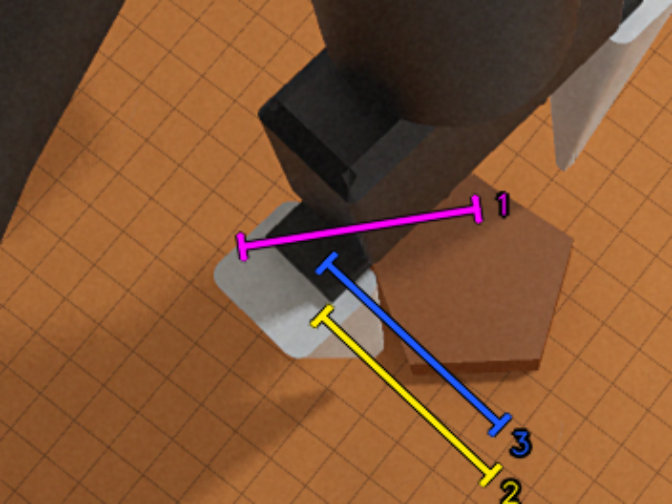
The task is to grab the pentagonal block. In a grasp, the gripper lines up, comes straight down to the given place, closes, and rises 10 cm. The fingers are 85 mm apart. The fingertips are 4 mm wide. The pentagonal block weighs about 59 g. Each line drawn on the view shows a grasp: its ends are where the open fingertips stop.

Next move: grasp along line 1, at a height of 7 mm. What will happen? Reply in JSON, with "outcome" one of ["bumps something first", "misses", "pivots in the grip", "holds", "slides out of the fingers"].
{"outcome": "bumps something first"}
